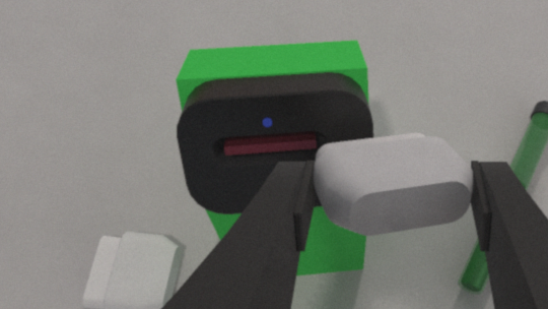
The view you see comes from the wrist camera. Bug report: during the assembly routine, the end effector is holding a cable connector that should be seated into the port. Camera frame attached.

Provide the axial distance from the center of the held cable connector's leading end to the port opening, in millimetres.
6.9 mm
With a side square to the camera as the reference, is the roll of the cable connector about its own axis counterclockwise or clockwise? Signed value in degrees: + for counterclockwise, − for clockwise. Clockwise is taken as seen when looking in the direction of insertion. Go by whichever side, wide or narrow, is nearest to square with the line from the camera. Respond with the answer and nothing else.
-30.1
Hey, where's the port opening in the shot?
[270, 149]
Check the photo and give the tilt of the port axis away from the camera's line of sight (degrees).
24.4 deg
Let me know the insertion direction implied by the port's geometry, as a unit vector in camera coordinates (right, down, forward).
[-0.14, -0.49, 0.86]
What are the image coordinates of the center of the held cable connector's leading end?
[373, 152]
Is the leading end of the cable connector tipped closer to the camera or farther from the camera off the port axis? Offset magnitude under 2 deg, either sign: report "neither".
neither
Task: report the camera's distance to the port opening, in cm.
14.3 cm
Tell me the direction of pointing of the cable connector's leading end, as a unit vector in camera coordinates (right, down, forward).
[-0.29, -0.46, 0.84]
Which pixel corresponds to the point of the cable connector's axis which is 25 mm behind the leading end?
[410, 206]
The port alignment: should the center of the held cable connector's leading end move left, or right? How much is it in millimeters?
Left, 21.8 mm
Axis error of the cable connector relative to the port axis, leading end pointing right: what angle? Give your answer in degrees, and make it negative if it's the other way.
-8.8
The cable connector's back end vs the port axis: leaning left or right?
Right
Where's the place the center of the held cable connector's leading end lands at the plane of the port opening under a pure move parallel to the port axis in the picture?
[369, 139]
